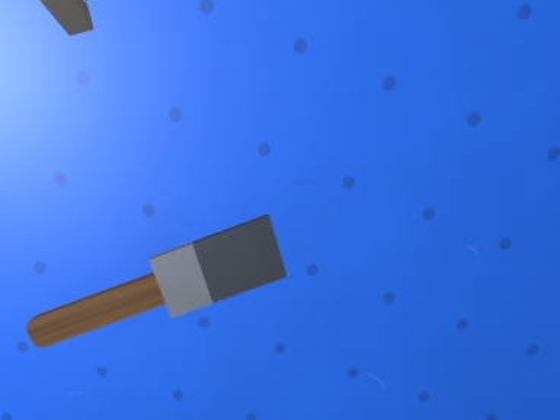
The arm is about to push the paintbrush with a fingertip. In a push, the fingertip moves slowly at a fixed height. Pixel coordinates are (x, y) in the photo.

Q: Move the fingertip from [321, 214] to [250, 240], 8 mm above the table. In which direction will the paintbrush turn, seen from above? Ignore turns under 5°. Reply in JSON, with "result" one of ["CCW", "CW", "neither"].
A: {"result": "neither"}
